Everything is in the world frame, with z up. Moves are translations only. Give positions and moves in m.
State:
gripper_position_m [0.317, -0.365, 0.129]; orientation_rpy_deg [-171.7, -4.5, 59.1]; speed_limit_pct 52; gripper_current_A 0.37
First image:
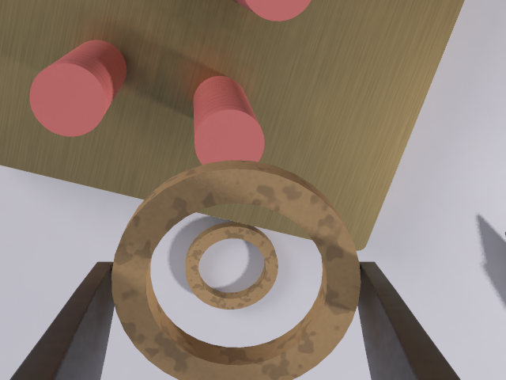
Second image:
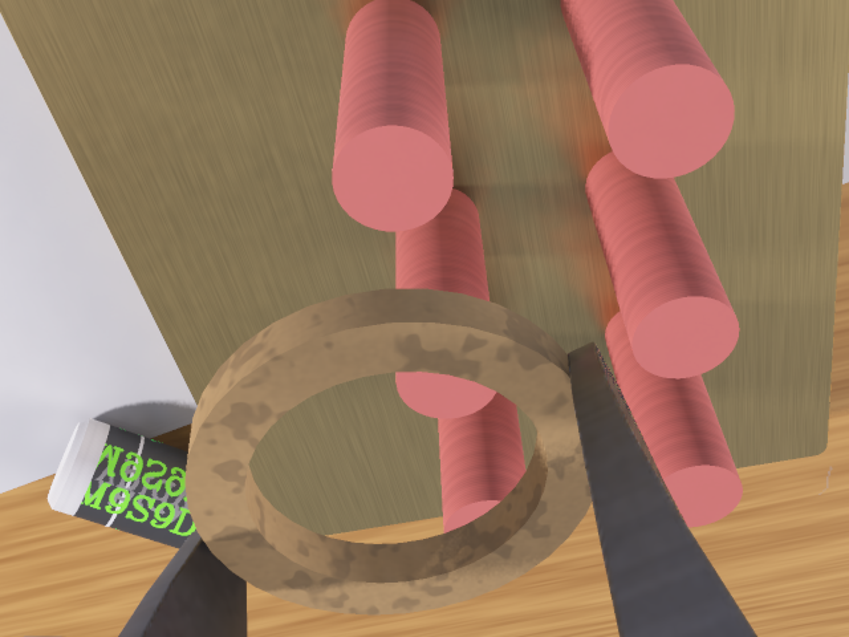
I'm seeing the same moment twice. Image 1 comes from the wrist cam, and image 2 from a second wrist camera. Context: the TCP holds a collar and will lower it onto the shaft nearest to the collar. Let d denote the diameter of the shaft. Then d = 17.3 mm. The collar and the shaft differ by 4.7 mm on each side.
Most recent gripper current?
0.37 A
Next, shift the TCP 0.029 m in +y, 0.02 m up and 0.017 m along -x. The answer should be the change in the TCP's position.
[-0.017, 0.029, 0.020]
